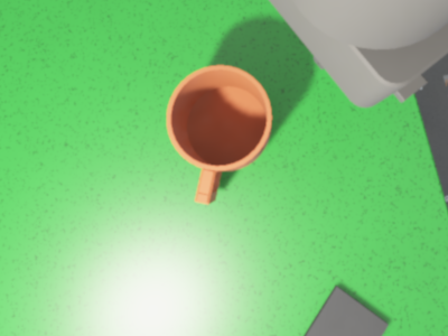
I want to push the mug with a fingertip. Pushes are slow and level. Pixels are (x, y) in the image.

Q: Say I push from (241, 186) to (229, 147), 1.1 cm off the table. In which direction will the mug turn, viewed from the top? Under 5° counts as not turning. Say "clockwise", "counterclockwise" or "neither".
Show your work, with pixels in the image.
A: In the image, it goes mostly up.
The center of mass is at (222, 129).
The push's line passes through the center of mass.
Pushing up, through the center of mass, slides it with almost no turn.
Answer: neither
